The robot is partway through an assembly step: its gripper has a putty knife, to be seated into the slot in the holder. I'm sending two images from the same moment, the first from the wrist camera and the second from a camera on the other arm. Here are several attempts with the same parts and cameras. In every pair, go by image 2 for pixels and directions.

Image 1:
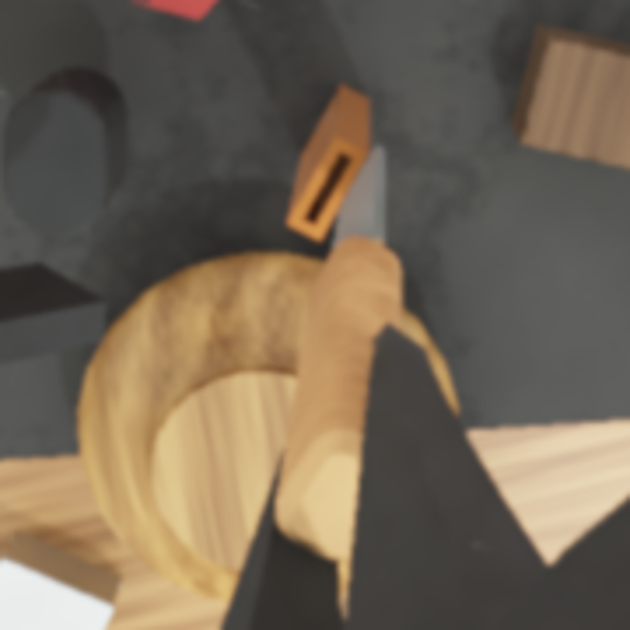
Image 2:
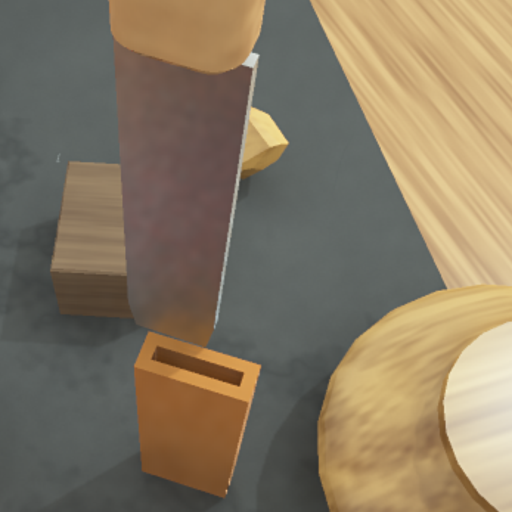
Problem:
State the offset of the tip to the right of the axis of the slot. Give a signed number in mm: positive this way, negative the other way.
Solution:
-5.4
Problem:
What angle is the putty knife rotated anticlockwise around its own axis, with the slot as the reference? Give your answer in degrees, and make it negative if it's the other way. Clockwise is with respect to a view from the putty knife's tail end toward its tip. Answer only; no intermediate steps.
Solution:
-1
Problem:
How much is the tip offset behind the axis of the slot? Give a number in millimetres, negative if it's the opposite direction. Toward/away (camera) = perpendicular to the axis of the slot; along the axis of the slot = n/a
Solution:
+6.9
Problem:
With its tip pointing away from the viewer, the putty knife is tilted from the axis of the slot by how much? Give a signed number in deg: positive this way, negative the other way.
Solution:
+1
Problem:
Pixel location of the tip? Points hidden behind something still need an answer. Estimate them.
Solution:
x=171, y=333
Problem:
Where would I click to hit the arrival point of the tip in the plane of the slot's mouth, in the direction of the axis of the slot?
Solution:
x=171, y=334
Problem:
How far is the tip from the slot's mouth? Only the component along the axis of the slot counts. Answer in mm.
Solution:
0.3 mm

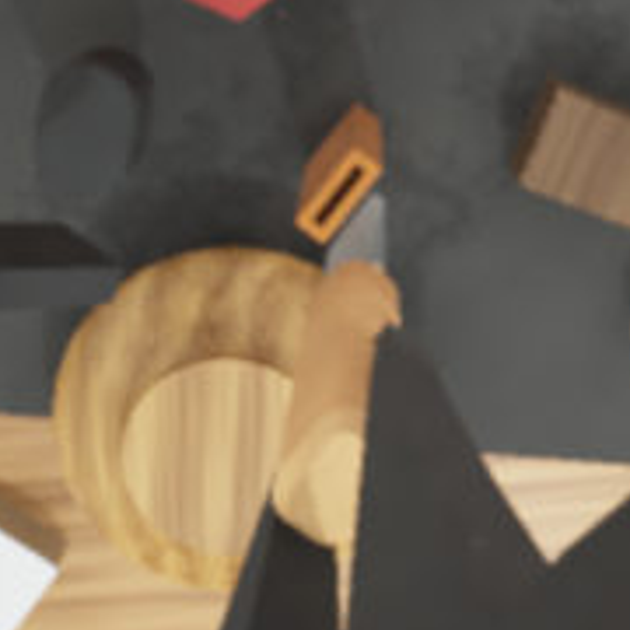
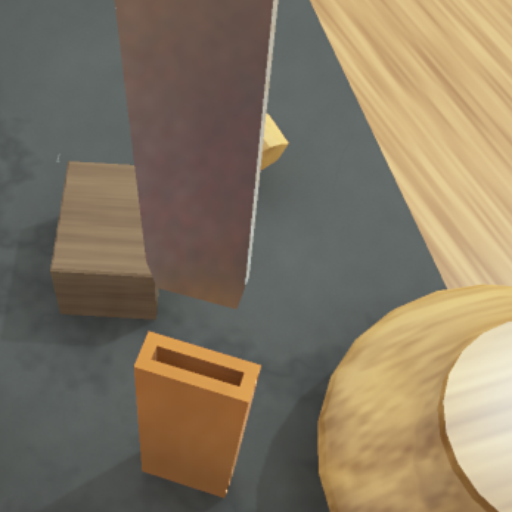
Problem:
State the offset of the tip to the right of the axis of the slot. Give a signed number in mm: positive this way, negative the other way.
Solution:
-1.1
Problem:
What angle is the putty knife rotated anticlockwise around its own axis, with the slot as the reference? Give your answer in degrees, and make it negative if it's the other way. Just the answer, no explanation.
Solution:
0
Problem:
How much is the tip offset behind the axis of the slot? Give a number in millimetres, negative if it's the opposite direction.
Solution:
+4.2
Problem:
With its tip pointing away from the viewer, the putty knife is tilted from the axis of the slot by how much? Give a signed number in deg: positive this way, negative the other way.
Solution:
+2
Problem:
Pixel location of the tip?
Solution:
x=197, y=295
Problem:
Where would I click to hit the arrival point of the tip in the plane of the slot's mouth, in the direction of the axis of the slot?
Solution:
x=193, y=347
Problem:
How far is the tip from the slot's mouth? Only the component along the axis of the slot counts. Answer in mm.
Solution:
17.4 mm

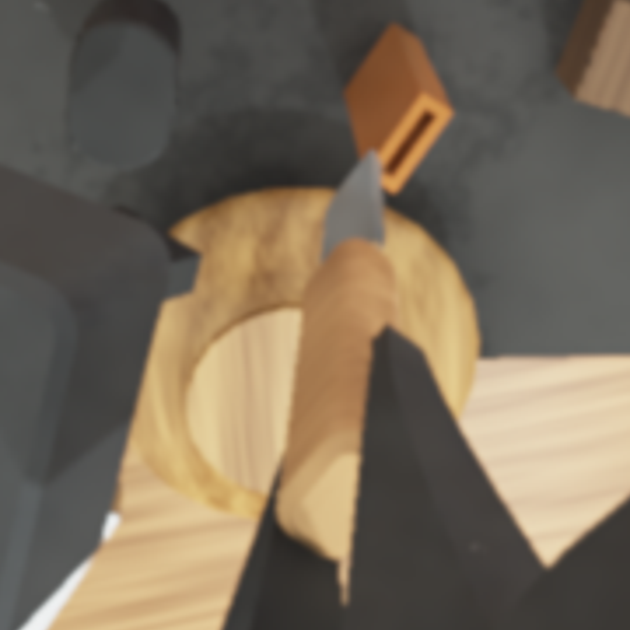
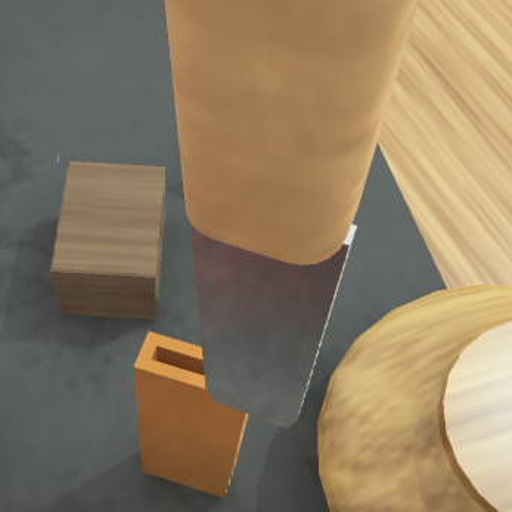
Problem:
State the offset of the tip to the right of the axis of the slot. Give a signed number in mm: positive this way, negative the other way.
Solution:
+11.6
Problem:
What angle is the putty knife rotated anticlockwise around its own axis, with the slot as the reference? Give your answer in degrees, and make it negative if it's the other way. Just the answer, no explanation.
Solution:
-4
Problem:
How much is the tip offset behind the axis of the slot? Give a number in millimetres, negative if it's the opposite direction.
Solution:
-8.6
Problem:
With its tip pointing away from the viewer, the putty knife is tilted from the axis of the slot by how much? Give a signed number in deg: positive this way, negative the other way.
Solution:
+8
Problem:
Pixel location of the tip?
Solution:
x=251, y=412
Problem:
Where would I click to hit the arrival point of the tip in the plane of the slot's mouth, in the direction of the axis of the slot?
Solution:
x=250, y=415
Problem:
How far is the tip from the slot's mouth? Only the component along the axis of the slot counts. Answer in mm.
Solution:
1.2 mm

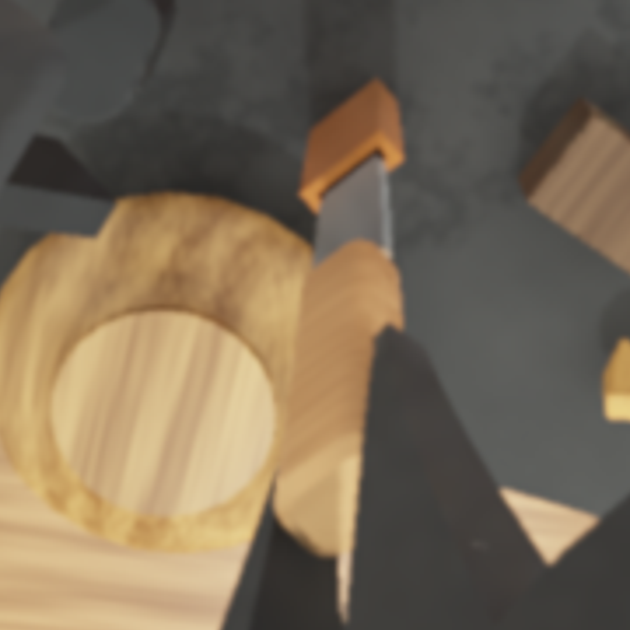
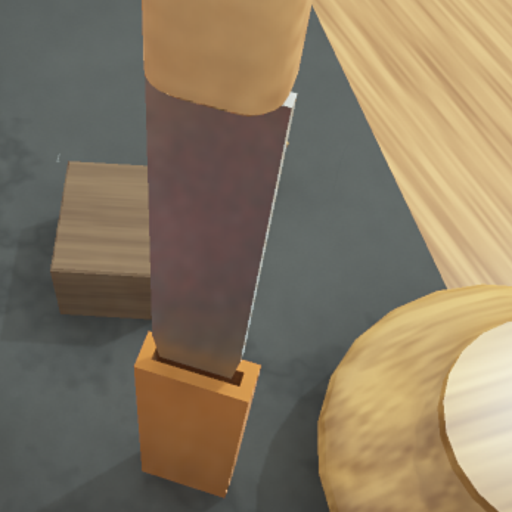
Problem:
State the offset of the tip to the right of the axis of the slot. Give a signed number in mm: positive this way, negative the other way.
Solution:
-0.3
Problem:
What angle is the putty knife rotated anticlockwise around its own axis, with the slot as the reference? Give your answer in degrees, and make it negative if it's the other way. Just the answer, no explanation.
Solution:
0
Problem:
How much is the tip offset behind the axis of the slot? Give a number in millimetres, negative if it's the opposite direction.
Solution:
+0.1
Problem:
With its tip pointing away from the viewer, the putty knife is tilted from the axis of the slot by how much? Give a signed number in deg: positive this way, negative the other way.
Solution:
0
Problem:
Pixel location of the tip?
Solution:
x=196, y=365
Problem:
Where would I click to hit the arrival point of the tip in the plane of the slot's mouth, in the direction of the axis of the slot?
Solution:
x=196, y=365
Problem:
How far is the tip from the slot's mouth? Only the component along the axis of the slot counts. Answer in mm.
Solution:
0.1 mm

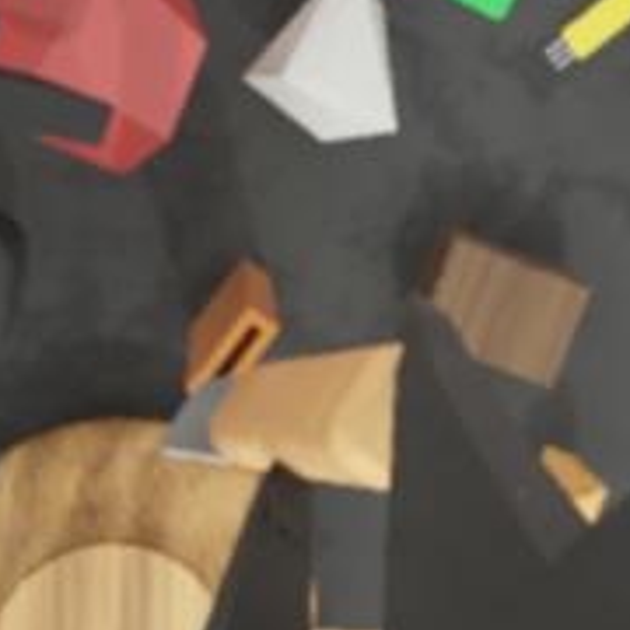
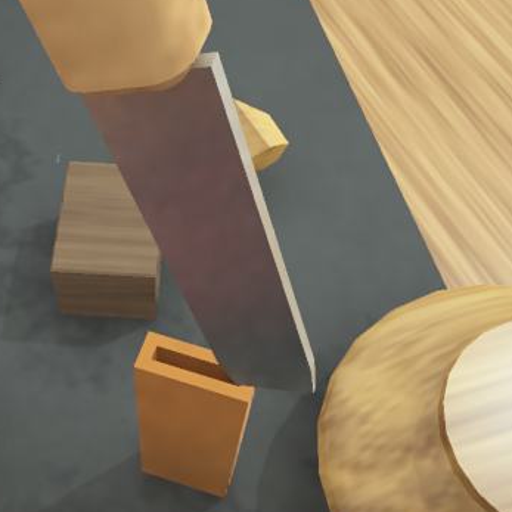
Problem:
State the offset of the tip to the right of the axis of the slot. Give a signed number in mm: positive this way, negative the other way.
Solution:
+14.9
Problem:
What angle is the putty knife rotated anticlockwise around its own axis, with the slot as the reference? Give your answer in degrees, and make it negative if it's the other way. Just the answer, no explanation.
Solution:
0
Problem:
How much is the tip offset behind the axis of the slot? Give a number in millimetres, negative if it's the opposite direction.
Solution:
-4.9
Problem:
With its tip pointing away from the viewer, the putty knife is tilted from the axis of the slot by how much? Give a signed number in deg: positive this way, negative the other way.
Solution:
-3
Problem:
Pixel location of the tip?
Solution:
x=275, y=386
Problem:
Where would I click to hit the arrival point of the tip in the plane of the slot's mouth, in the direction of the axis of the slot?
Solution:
x=270, y=402
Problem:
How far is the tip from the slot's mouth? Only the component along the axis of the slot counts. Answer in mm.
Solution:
6.7 mm
